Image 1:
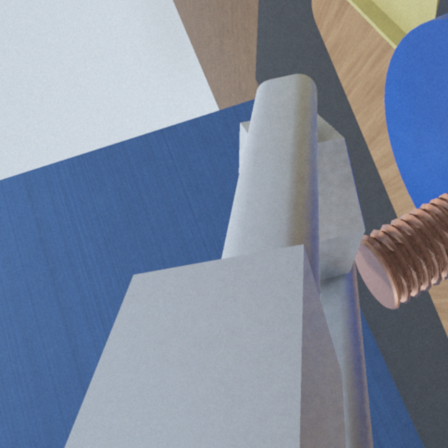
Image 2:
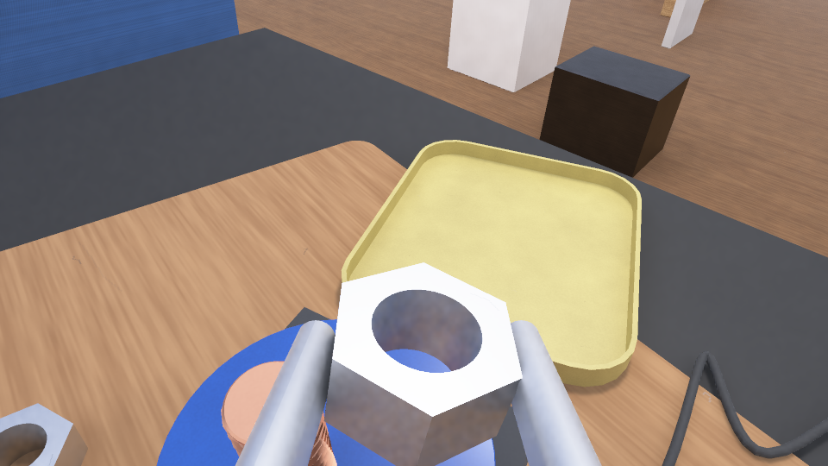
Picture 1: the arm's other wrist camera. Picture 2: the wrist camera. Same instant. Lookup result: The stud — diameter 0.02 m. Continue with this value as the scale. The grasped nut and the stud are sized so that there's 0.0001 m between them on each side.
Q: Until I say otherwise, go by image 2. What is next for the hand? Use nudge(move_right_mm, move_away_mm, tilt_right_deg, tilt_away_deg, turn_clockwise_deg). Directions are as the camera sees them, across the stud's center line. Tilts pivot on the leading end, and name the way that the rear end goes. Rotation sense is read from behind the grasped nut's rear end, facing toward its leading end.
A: nudge(-27.7, 8.3, -12, -5, 0)
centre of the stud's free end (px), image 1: [373, 275]
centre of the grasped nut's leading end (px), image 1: [332, 190]
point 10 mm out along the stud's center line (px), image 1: [339, 294]
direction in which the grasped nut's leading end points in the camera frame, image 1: [0.94, -0.20, 0.27]
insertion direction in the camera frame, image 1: [0.86, -0.41, 0.30]
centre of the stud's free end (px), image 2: [269, 400]
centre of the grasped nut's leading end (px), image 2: [410, 388]
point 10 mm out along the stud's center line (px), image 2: [259, 373]
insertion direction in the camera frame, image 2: [0.00, 0.72, 0.70]
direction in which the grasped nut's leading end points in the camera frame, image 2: [-0.18, 0.80, 0.58]
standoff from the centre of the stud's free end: 5 mm
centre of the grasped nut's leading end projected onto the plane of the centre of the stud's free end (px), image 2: [411, 402]
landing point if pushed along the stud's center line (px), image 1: [352, 180]
